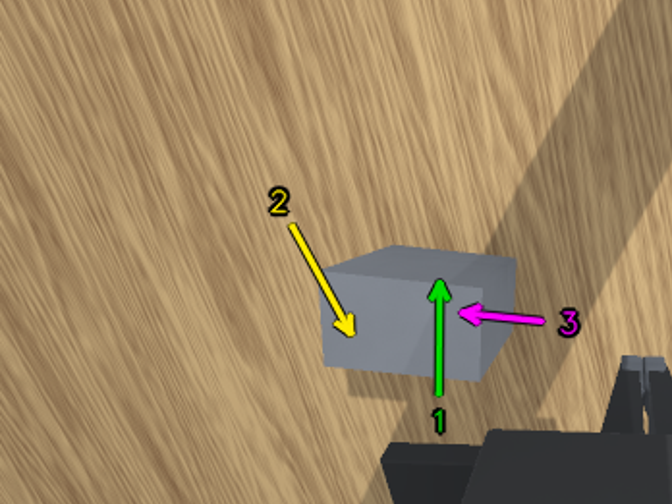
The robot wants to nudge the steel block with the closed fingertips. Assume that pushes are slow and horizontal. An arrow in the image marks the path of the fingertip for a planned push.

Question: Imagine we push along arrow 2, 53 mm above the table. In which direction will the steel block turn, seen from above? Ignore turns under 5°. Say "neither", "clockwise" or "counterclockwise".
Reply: counterclockwise
